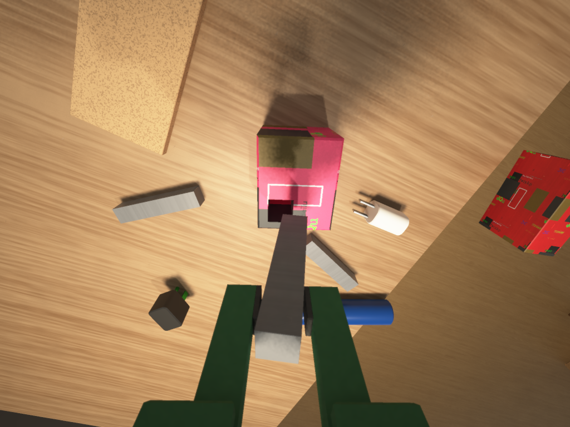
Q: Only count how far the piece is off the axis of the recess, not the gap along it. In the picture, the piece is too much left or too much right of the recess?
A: Too much right
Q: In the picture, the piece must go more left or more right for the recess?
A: More left
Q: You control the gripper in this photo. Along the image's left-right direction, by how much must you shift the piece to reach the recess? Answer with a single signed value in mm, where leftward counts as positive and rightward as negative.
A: +10.1 mm
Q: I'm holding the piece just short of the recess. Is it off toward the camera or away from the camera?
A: It's off toward the camera.
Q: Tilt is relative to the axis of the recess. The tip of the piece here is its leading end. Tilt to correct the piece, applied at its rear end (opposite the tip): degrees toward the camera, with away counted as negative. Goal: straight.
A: 2°
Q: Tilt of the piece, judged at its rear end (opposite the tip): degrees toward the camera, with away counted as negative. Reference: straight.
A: -2°
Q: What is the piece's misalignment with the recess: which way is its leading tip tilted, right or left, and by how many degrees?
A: Right, 7 degrees
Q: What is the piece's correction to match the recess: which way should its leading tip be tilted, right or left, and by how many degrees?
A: Left, 7 degrees
